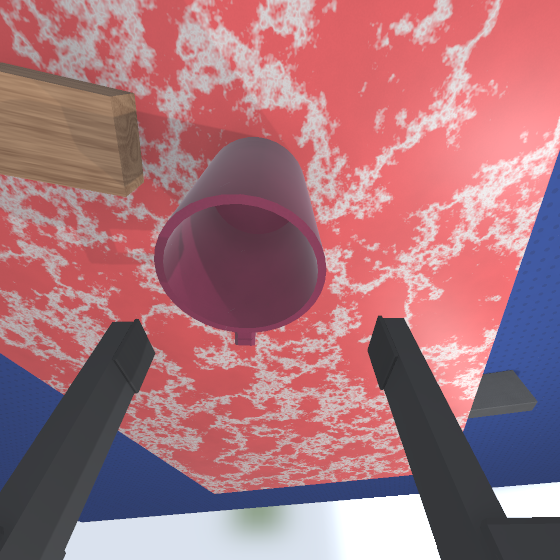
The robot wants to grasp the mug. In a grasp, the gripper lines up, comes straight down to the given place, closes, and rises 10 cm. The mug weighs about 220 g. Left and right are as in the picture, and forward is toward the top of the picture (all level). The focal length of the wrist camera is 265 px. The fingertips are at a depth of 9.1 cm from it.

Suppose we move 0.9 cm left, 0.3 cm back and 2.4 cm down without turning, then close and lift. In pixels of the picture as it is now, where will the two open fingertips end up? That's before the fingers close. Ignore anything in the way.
[151, 297] and [333, 295]

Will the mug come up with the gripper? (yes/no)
no
